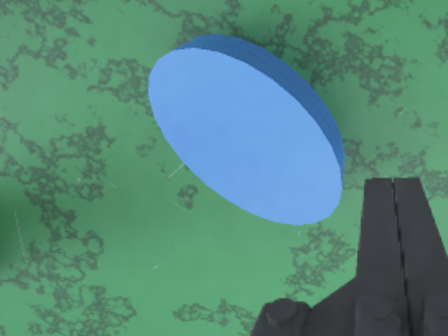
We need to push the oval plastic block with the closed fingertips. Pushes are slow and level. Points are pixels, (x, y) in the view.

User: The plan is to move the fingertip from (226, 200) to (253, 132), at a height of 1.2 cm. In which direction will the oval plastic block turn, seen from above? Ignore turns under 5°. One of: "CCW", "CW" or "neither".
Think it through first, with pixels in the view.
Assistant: In the view, it goes mostly up.
The center of mass is at (256, 129). Projected to the push's height, it's at (259, 124).
The push's line passes through the center of mass.
Pushing up, through the center of mass, slides it with almost no turn.
Answer: neither
